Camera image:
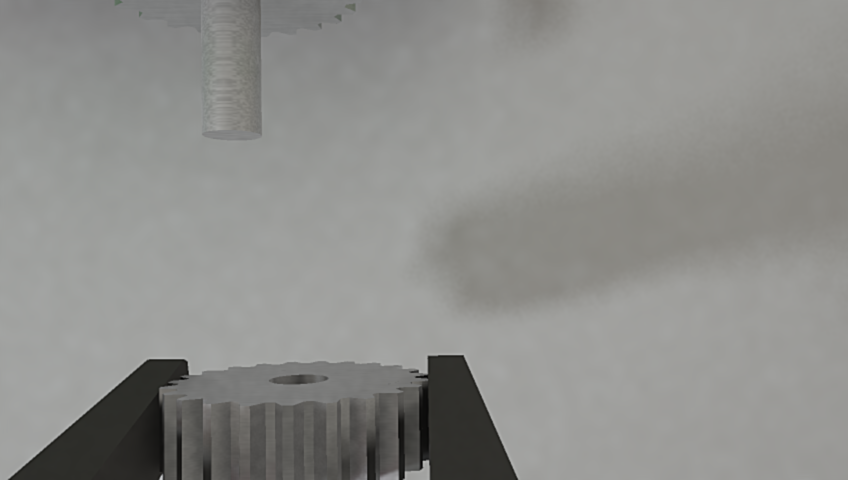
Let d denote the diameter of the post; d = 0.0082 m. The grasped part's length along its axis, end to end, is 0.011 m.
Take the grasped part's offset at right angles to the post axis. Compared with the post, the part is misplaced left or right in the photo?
Right

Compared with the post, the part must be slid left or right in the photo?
Left

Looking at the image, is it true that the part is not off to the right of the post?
No
